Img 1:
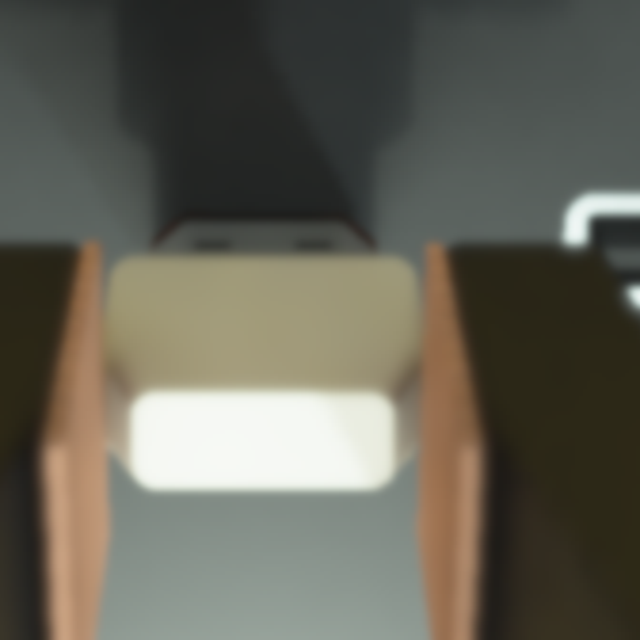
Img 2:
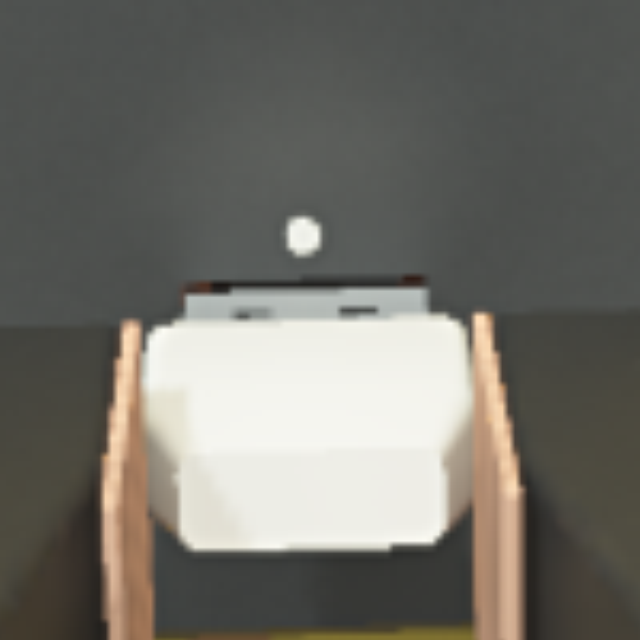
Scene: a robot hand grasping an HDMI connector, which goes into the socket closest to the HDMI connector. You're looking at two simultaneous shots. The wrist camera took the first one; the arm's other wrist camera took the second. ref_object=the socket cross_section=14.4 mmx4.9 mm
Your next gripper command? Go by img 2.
It's lined up and straight, so slide it straight in.
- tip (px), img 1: (263, 255)
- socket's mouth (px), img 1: (263, 248)
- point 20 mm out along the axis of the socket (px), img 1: (261, 377)
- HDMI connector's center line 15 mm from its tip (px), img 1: (263, 349)
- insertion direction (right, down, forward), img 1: [0.00, -0.41, 0.91]
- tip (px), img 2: (305, 325)
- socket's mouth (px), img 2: (305, 318)
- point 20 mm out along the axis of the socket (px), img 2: (311, 440)
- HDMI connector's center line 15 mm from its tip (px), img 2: (308, 415)
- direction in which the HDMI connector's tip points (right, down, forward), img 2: [-0.01, -0.29, 0.96]
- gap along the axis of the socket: 1.2 mm
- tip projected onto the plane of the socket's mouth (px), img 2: (305, 318)
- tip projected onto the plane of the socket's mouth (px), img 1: (263, 248)
